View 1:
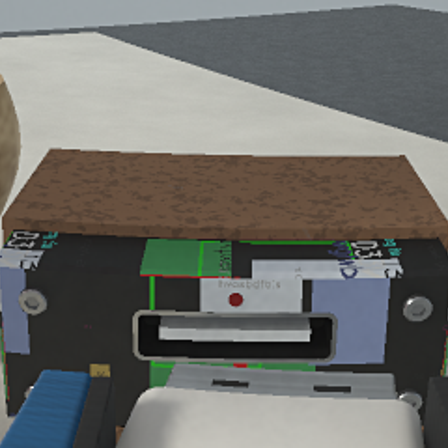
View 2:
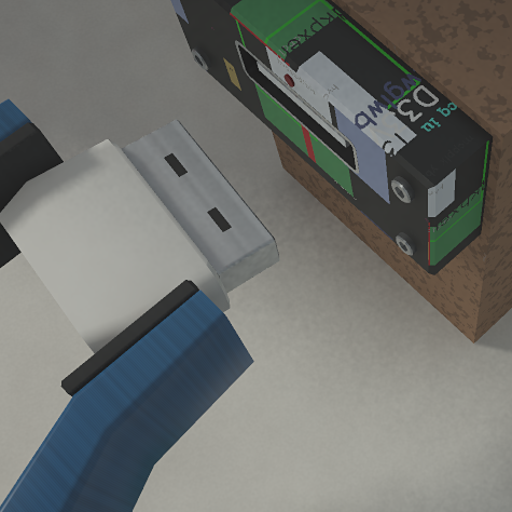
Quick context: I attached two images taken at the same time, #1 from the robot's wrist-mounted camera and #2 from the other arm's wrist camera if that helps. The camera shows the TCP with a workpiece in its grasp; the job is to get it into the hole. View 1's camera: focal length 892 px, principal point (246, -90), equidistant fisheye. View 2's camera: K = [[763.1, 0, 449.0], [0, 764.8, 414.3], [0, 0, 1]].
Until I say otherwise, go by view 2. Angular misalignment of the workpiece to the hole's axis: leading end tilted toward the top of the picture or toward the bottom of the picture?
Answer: Down
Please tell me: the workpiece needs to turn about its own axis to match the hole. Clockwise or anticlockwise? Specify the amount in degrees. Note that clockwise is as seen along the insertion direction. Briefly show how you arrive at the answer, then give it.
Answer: Across its leading end, its midline runs from (181, 130) to (278, 250)
Matched to the hole, that would run from (181, 130) to (278, 250)
So it's rolled about 0°
=> 0 degrees
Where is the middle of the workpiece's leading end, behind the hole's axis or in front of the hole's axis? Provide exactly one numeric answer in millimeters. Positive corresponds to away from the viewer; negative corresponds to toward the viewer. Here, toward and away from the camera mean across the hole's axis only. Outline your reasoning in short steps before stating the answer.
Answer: View 2: leading end at (229, 189), hole at (297, 107)
View 1: leading end at (282, 391), hole at (235, 338)
Let g be the gap along the axis, d the offset away from view 2's camera, and s the offset downward in view 2
s ≈ 3.1 mm
In view 2 it looks 15.6 mm out along the axis: 0.95 g + 0.33 d = 15.6
In view 1 it looks 5.6 mm across the axis (right is positive): -0.59 d + 0.8 s = 5.6
Solving: g = 18.3 mm, d = -5.3 mm
=> -5.3
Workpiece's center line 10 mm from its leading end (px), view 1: (276, 432)
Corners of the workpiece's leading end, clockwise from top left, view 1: (173, 361), (394, 372), (390, 416), (173, 404)
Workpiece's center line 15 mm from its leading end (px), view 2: (141, 239)
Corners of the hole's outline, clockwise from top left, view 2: (237, 42), (352, 144), (356, 171), (246, 73)
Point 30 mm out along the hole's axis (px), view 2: (149, 222)
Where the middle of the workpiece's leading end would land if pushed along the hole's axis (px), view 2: (318, 118)
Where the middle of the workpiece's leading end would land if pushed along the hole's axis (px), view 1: (275, 323)
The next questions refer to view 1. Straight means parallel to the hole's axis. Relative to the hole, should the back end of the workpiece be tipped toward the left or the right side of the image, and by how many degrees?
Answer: Toward the right side, 7 degrees
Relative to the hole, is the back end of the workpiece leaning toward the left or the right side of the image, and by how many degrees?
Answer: Toward the left side, 7 degrees
